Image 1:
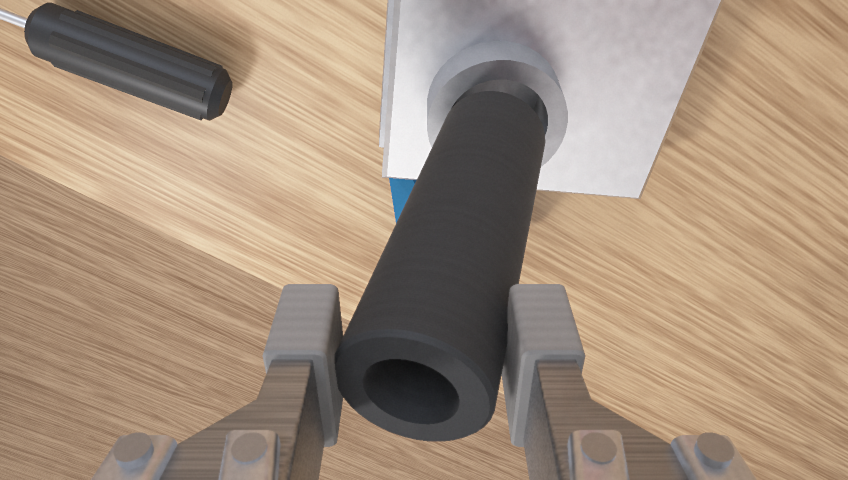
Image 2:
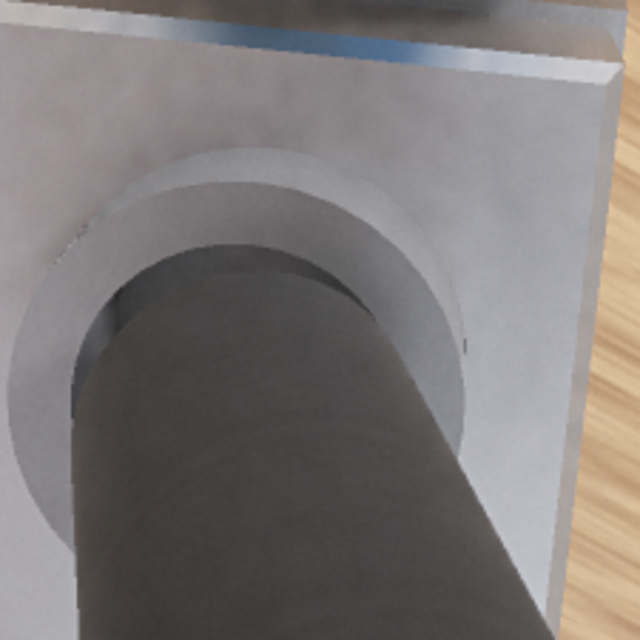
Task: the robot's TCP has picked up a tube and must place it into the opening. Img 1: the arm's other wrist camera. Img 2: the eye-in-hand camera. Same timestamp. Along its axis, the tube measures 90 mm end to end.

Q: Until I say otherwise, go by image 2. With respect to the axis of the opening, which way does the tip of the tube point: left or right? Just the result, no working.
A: Left
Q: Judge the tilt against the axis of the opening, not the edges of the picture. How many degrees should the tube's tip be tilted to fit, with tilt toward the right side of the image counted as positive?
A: 14°
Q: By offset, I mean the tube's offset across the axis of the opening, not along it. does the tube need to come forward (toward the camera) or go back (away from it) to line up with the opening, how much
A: back, 0.6 mm
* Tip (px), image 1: (492, 139)
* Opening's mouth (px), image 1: (497, 126)
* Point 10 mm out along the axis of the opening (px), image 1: (500, 144)
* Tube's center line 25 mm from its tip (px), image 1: (477, 187)
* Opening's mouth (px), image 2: (236, 404)
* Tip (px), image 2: (246, 436)
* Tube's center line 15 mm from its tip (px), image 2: (269, 517)
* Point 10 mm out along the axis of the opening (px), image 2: (219, 449)
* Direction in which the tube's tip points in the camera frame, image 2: [-0.24, -0.15, 0.96]
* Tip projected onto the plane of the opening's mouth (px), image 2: (256, 404)
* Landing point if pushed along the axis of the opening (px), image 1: (490, 126)
